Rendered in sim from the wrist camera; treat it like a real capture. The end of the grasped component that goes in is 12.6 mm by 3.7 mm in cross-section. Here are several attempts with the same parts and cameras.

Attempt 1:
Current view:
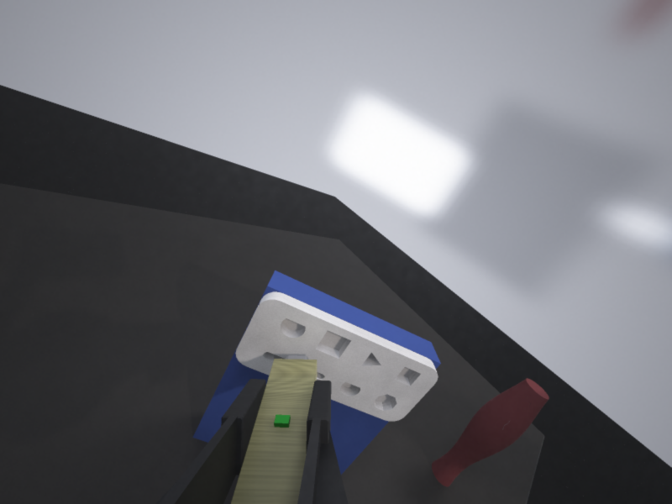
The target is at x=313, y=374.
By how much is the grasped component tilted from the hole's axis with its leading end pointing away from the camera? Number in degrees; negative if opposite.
0.0
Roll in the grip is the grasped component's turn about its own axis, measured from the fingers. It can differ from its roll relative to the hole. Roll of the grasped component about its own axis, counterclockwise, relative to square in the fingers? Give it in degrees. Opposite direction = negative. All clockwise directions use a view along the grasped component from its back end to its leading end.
0.0
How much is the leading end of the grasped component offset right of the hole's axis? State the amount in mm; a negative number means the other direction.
-10.8
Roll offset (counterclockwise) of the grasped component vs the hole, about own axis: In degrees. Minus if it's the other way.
27.2
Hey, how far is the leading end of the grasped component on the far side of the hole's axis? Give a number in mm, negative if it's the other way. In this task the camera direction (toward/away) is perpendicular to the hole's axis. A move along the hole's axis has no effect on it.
-12.0
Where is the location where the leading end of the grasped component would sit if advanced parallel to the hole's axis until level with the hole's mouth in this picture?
x=297, y=356
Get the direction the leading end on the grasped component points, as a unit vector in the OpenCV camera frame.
[0.01, -0.38, 0.92]

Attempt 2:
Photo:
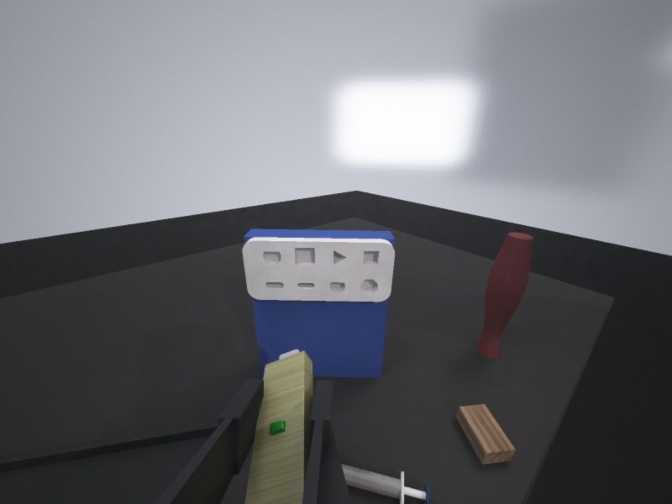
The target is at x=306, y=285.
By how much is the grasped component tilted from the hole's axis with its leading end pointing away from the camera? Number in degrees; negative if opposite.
-5.4
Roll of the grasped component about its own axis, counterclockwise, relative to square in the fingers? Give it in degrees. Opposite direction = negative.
22.9
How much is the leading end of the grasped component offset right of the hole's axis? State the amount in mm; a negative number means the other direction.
-0.4
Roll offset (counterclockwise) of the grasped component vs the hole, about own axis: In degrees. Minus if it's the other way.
23.3
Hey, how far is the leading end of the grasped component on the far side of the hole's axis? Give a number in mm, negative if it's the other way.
4.9
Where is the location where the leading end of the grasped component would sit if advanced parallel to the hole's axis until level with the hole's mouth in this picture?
x=304, y=290
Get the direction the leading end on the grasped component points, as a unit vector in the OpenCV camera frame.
[-0.10, -0.50, 0.86]

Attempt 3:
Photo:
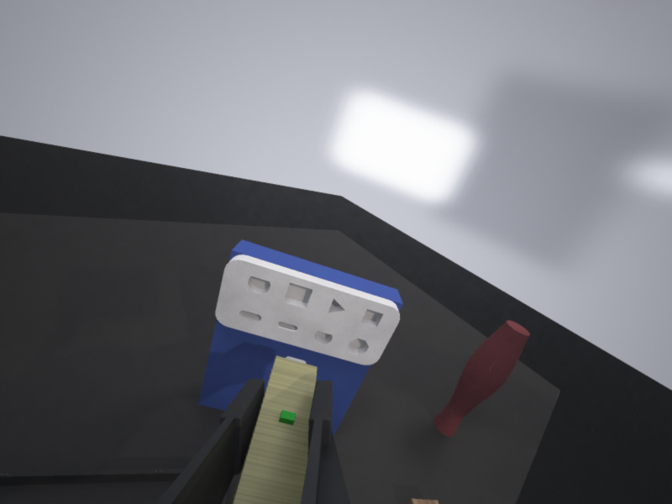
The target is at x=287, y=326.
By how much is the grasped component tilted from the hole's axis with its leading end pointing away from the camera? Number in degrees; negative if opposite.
5.4
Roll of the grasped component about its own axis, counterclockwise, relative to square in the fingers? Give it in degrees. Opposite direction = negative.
-18.5
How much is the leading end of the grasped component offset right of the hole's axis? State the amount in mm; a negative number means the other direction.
9.8
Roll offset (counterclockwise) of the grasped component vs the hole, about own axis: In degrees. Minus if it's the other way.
0.0
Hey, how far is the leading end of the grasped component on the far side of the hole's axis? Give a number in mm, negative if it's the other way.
1.2
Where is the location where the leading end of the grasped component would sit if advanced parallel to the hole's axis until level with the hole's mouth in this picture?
x=301, y=331
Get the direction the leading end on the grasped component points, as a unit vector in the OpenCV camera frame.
[-0.01, -0.30, 0.95]

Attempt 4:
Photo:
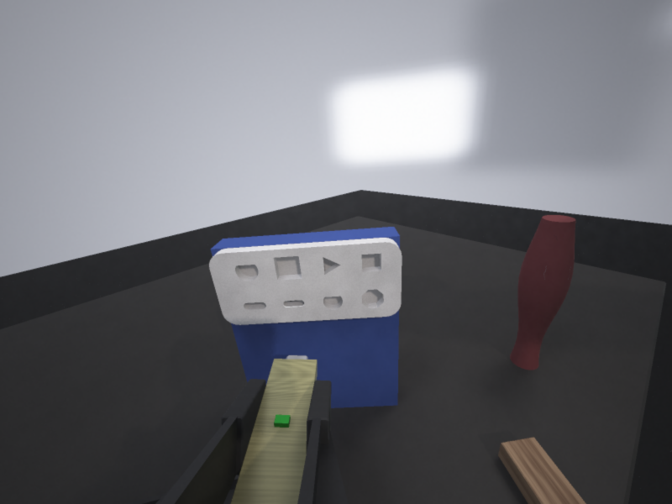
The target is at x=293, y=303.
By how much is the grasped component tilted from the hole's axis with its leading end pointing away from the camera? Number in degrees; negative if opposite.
0.0
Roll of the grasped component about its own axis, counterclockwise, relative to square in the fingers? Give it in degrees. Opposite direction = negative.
0.0
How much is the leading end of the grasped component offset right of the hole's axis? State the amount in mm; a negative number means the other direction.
9.6
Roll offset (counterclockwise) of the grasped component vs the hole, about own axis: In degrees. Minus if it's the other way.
-5.2
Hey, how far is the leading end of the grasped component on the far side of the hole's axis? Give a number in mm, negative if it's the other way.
17.5
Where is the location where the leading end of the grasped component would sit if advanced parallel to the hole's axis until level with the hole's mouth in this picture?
x=303, y=328
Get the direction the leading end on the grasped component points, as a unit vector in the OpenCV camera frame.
[0.01, -0.38, 0.92]

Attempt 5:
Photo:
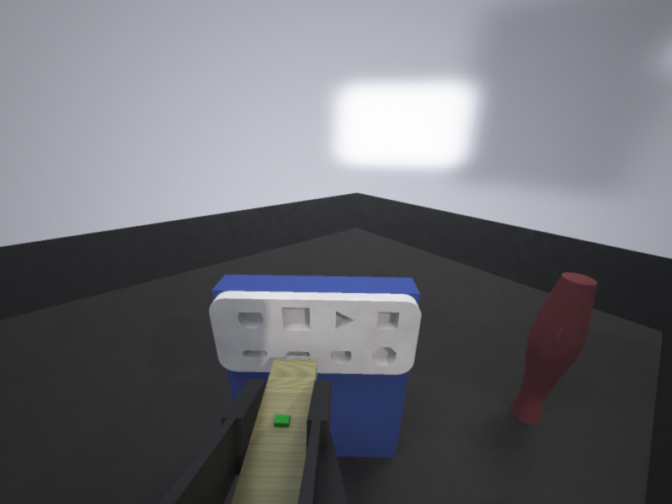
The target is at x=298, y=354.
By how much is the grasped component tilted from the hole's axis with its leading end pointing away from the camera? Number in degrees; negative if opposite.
0.0
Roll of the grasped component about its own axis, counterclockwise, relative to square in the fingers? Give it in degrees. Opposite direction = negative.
0.0
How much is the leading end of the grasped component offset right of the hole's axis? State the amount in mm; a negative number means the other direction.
0.0
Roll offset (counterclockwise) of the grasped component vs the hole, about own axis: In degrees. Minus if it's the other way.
0.0
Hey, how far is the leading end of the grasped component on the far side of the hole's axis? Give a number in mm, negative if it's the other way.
0.0
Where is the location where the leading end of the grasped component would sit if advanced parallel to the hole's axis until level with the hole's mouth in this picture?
x=298, y=354
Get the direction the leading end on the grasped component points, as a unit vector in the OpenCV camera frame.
[0.01, -0.38, 0.92]
